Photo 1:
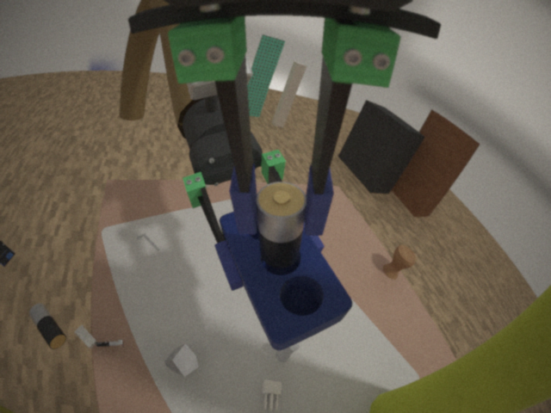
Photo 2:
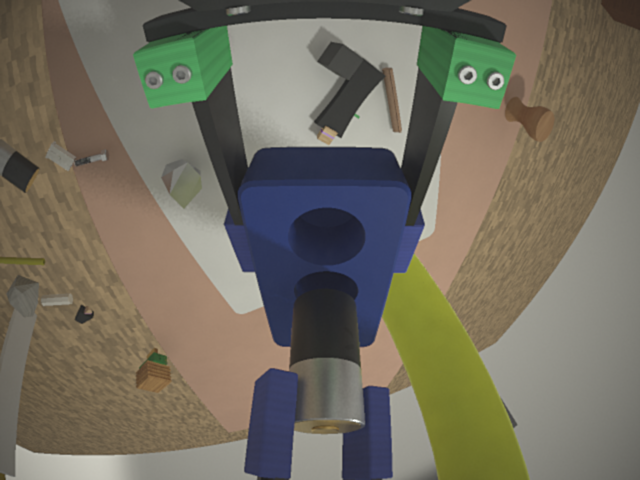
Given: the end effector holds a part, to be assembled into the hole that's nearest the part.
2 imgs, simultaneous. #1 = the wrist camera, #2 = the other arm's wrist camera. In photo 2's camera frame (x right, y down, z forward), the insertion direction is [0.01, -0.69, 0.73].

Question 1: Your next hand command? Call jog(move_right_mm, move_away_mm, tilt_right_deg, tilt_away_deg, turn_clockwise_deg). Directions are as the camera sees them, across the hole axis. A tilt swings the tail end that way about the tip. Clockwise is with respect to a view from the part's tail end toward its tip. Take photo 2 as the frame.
jog(0.6, 0.3, 0, 0, 0)
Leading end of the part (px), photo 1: [280, 251]
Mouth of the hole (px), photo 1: [280, 257]
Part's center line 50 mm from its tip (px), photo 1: [281, 198]
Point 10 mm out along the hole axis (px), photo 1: [281, 249]
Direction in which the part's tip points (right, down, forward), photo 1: [-0.01, 0.66, 0.75]
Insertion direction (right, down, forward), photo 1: [0.00, 0.65, 0.76]
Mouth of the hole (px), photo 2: [326, 292]
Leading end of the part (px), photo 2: [324, 307]
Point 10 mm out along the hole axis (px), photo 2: [326, 311]
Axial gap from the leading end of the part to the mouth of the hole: 0.80 cm
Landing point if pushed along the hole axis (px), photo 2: [324, 292]
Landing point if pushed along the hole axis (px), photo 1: [279, 257]
